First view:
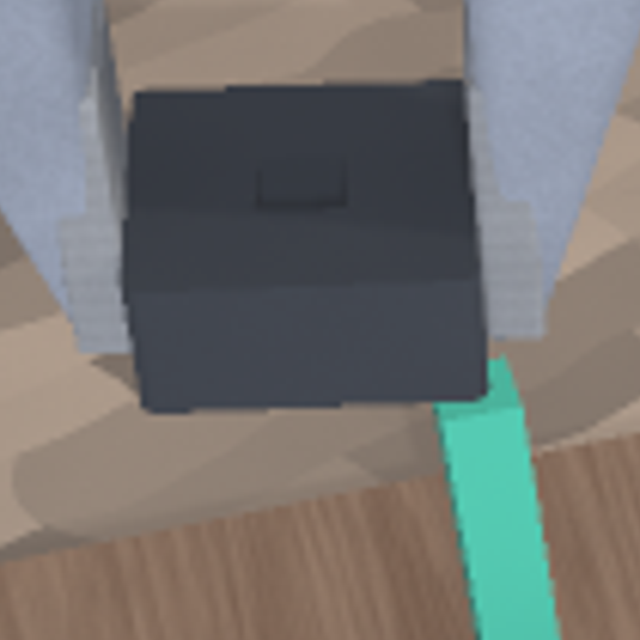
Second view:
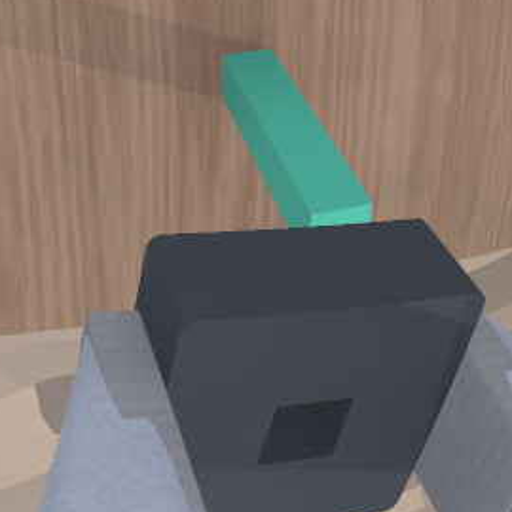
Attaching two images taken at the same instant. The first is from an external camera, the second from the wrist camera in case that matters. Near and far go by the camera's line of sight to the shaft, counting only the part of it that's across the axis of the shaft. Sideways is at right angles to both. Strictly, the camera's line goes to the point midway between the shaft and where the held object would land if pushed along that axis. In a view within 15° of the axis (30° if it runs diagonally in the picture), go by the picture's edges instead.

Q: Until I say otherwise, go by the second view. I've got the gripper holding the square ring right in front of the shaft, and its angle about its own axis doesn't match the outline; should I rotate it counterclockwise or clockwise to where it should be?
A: Rotate it 10° counterclockwise.
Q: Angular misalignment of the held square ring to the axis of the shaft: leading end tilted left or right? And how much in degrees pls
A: 3° left
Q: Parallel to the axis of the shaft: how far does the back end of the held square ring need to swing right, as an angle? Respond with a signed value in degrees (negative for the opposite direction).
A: -3
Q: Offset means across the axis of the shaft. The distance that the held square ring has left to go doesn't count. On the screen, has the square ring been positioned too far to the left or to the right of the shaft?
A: It has been positioned too far to the left.
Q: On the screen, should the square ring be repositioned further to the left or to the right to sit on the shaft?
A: It should be repositioned further to the right.
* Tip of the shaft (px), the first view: (474, 389)
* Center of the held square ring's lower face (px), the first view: (317, 305)
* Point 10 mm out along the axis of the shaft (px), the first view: (461, 315)
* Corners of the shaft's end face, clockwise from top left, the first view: (426, 372), (505, 357), (522, 406), (441, 422)
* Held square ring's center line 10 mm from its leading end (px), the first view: (306, 225)
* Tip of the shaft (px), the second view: (339, 236)
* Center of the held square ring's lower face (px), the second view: (264, 345)
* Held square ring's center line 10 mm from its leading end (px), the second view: (290, 401)
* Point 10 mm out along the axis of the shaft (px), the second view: (363, 280)
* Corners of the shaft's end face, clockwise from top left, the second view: (310, 214), (372, 203), (366, 256), (307, 267)
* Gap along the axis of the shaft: 16 mm
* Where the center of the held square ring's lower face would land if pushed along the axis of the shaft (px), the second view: (234, 265)
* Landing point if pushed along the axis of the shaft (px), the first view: (342, 427)
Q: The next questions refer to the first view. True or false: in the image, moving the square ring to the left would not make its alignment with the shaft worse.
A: False
